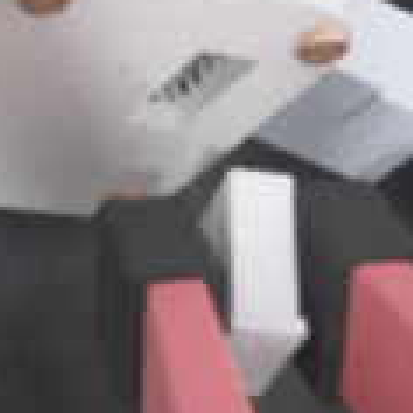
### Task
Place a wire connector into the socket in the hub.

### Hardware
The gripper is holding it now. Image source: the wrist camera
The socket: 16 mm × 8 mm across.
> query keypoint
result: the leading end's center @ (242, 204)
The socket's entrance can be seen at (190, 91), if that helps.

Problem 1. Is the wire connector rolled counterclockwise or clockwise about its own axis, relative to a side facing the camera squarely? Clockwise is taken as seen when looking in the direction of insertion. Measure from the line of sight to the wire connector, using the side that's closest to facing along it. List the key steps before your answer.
Across its leading end, its midline runs from (211, 201) to (273, 207)
Square to the camera, that would run from (210, 205) to (274, 202)
So it's rolled about 17° clockwise
Final answer: Clockwise

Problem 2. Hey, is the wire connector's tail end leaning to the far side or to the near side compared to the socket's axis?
Near side

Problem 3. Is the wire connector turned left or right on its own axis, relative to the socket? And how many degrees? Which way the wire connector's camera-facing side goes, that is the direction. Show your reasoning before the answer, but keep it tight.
Across its leading end, its midline runs from (211, 201) to (273, 207)
Matched to the socket, that would run from (215, 196) to (268, 212)
So it's rolled about 19° left
Final answer: Left, 19°

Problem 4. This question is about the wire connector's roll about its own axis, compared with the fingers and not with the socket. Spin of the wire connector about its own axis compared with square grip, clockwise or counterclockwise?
Clockwise

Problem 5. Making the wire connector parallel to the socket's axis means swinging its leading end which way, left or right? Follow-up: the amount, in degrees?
Left, 8°

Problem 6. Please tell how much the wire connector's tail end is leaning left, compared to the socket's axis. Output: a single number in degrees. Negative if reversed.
8

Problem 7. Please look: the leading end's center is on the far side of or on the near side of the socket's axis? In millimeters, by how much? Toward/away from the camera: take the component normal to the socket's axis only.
Far side, 13.6 mm

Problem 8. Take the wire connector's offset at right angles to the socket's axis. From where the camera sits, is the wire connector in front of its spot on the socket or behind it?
behind

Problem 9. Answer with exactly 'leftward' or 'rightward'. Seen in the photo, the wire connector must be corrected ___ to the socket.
leftward
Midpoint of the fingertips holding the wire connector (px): (229, 262)
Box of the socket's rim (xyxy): [122, 50, 261, 129]
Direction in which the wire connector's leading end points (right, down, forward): [0.07, -0.90, 0.43]
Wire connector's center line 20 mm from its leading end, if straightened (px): (272, 360)
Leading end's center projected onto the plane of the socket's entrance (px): (229, 138)
